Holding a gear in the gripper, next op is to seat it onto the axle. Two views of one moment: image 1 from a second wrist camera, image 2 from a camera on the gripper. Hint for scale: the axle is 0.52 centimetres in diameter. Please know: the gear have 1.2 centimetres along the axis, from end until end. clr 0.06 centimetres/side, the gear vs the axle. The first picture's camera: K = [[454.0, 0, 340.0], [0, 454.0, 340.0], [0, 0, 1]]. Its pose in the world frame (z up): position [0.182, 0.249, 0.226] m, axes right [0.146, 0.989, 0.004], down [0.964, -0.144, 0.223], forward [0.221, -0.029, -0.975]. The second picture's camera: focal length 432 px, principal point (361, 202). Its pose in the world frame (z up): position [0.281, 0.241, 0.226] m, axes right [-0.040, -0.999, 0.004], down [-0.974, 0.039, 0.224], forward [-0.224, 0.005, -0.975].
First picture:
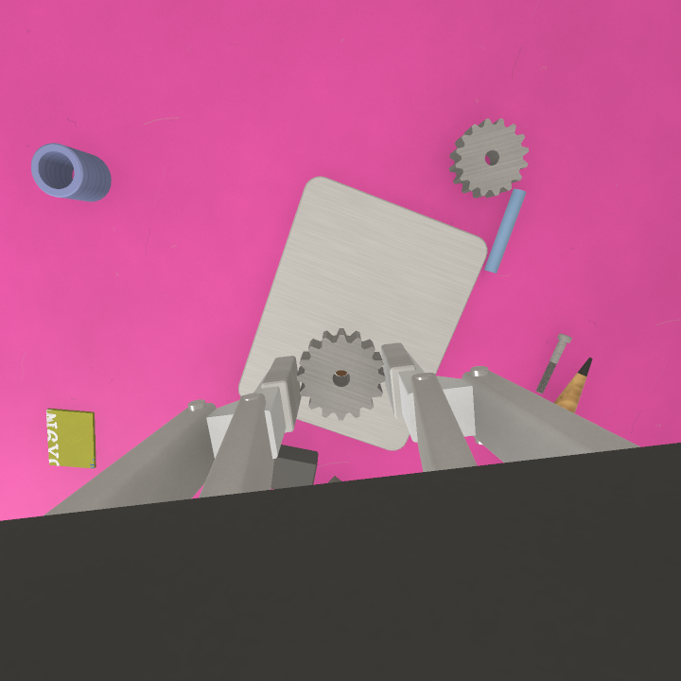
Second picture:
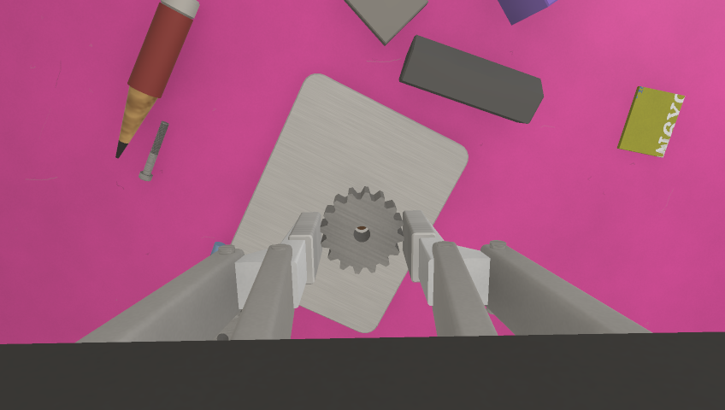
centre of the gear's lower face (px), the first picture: (341, 368)
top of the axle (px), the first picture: (341, 370)
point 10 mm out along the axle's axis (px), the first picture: (341, 377)
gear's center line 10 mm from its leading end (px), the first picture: (341, 376)
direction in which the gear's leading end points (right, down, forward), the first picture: [0.00, -0.22, 0.97]
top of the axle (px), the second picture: (361, 223)
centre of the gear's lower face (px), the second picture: (361, 225)
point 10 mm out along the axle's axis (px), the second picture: (361, 230)
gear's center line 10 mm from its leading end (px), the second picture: (361, 232)
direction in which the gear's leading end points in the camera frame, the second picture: [0.00, -0.22, 0.97]
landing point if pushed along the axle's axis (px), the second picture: (361, 225)
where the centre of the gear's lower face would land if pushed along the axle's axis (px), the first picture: (341, 368)

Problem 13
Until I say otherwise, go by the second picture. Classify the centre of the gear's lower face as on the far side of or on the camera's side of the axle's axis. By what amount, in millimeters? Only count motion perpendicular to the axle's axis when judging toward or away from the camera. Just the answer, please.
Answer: far side, 1 mm

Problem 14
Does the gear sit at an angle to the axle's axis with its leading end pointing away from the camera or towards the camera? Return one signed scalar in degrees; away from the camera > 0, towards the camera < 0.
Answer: 0
